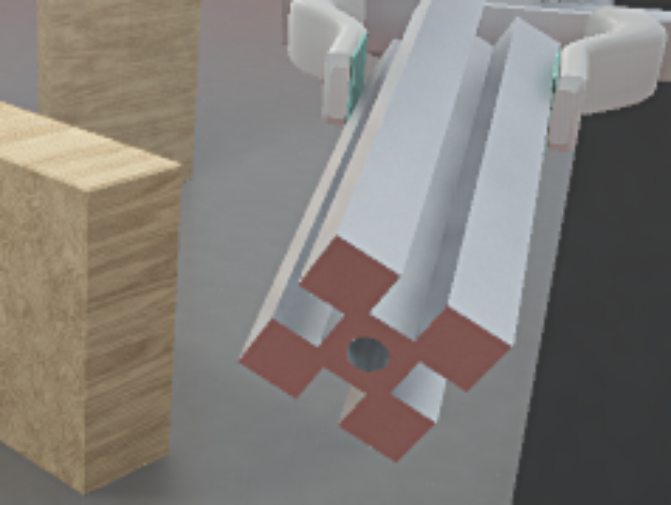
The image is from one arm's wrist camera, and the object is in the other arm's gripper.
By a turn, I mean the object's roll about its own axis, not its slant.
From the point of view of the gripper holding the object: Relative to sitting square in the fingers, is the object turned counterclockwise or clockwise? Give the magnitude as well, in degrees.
counterclockwise, 28.6 degrees
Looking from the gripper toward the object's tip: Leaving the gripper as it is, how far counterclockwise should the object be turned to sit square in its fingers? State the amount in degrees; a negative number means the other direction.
-28.6
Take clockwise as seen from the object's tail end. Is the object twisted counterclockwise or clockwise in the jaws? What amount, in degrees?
counterclockwise, 28.6 degrees
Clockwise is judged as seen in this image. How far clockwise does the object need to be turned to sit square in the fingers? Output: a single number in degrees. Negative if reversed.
-28.6
